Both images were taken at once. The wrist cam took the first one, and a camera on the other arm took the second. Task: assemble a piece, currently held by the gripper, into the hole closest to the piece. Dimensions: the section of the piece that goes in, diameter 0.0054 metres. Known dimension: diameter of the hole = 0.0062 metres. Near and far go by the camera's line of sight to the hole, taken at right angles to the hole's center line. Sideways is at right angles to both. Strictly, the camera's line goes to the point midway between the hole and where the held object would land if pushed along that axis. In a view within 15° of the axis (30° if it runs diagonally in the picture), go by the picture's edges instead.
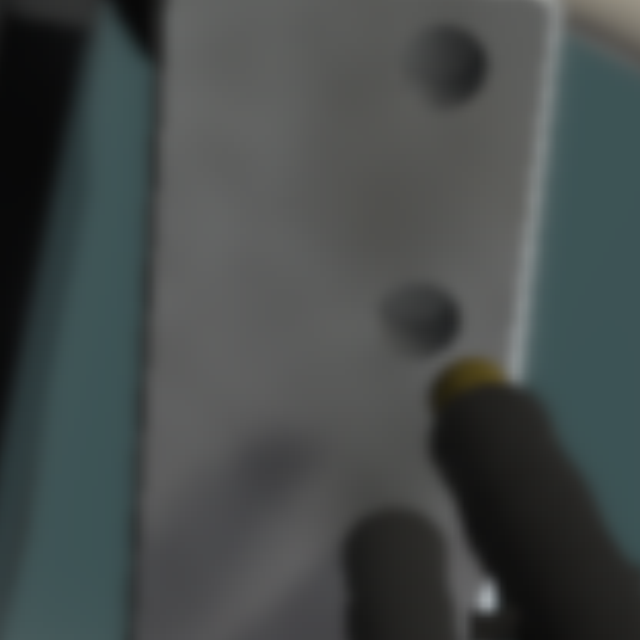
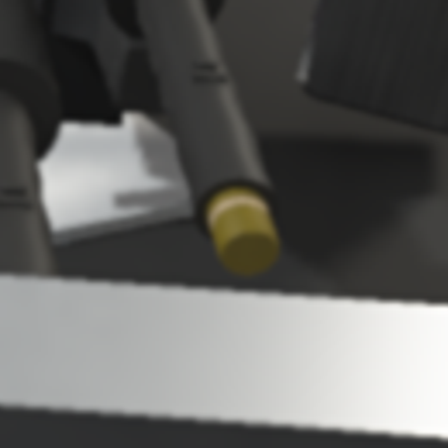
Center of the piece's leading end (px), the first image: (468, 391)
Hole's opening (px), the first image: (417, 321)
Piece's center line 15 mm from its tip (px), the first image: (529, 517)
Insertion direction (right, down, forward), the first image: [-0.01, -0.35, 0.94]
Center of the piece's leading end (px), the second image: (249, 253)
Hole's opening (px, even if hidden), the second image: (261, 370)
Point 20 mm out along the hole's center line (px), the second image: (207, 237)
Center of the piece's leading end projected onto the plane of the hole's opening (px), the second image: (294, 351)
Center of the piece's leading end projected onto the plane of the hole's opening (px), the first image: (450, 294)
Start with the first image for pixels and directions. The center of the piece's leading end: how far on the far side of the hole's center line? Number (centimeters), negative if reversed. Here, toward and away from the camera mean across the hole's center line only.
-0.2
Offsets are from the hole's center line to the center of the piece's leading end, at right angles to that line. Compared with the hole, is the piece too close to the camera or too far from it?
Too close
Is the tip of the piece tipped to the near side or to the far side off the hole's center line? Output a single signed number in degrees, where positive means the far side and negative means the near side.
-2.0
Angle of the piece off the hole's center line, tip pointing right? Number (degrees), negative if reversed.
-8.7
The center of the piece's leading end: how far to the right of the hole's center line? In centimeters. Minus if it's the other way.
0.3
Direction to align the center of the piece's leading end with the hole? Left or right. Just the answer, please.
Left
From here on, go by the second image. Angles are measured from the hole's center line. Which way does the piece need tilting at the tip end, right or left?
Right
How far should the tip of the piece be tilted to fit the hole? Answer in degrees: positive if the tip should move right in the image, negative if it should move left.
+4.4°
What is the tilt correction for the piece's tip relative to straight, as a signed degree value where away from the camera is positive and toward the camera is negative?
-7.8°
